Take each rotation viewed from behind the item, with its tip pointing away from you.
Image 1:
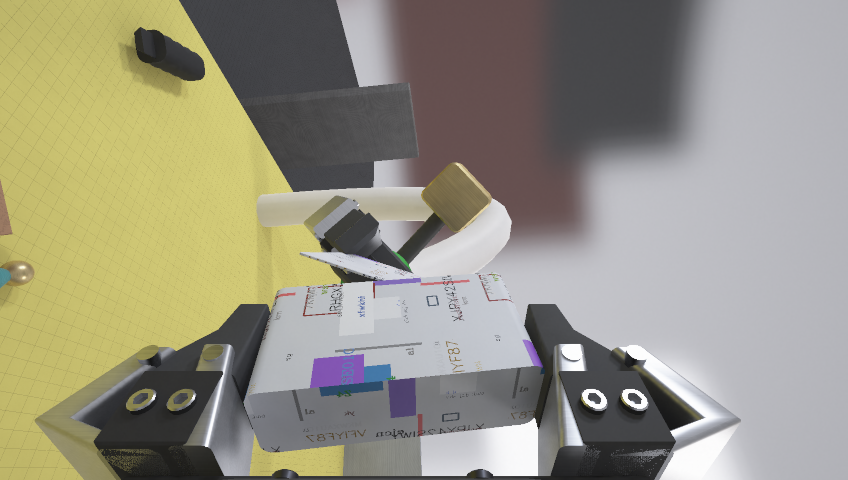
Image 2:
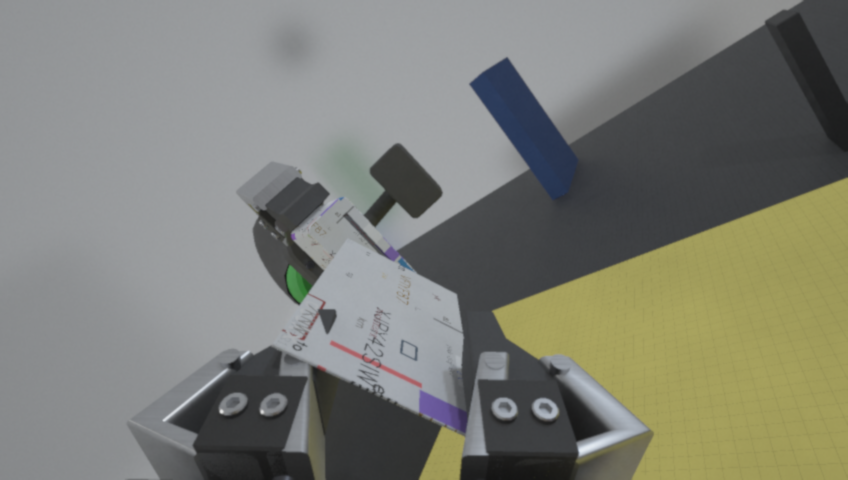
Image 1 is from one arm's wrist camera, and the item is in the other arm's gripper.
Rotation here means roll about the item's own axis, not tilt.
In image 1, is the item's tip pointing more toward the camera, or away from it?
toward
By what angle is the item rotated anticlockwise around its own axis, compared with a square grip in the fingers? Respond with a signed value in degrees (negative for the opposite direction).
-28
